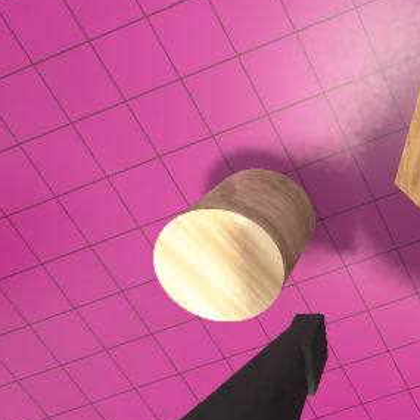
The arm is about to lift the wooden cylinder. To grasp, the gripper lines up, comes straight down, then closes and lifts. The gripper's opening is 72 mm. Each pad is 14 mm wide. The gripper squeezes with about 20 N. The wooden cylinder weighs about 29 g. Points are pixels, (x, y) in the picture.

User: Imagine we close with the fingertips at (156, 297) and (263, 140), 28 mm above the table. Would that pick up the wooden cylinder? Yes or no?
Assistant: Yes
